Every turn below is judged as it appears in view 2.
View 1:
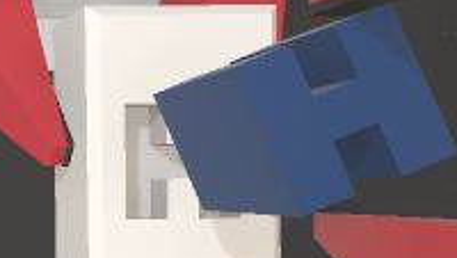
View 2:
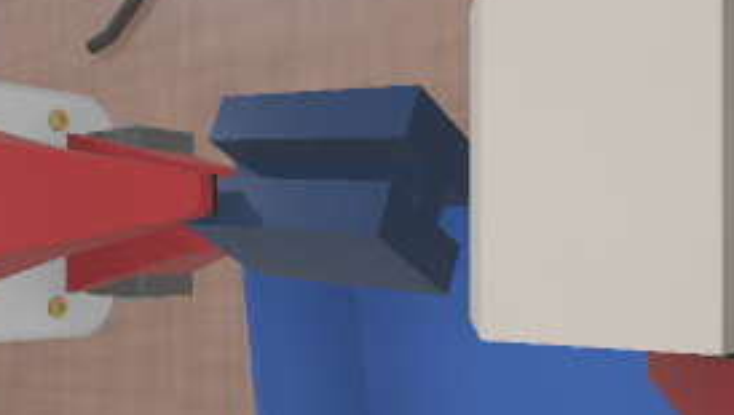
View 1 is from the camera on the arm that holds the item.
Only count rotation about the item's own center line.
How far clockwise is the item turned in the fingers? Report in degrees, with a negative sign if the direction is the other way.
+22
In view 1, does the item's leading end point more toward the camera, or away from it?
away
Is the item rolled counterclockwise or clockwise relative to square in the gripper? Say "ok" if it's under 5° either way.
clockwise
